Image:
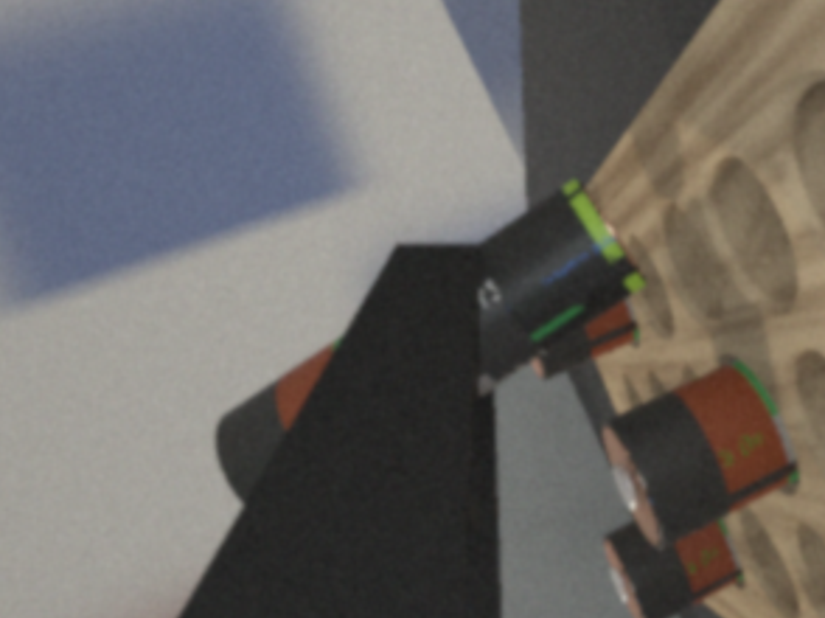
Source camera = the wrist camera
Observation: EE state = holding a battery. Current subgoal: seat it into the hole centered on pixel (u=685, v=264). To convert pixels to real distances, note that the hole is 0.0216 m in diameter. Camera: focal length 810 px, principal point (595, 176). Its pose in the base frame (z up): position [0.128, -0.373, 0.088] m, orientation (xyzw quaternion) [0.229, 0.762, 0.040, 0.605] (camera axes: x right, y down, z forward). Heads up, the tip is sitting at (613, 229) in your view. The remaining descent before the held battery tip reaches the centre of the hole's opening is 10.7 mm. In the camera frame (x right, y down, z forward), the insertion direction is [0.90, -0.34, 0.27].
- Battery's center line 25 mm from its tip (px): (486, 314)
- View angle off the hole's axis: 71°
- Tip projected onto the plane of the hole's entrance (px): (670, 207)
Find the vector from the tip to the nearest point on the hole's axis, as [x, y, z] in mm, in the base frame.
[5.4, 9.3, 0.0]
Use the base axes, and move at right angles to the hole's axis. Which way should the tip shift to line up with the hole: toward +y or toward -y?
+y
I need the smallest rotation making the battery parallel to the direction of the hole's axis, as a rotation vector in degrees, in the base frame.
[10, -18, 0]
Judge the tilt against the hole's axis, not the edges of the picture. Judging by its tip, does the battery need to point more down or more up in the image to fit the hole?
down
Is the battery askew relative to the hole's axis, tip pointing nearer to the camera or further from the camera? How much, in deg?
17° nearer
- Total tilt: 20°
